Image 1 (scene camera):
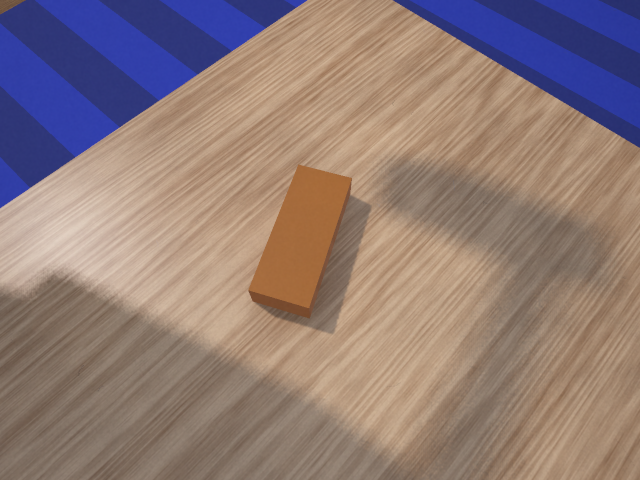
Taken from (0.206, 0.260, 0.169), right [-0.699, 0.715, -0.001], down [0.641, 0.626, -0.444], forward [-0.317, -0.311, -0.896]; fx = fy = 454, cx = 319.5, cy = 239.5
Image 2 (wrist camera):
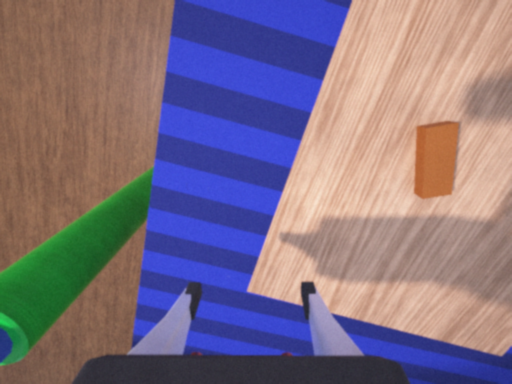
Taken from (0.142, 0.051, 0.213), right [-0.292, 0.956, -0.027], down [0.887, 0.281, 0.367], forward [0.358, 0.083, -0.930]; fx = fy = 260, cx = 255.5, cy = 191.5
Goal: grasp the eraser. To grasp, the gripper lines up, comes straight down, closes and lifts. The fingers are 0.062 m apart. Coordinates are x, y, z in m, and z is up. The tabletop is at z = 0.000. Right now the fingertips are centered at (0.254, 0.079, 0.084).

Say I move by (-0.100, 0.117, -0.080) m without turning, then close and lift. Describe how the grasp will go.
It's held firmly, and lifts cleanly.
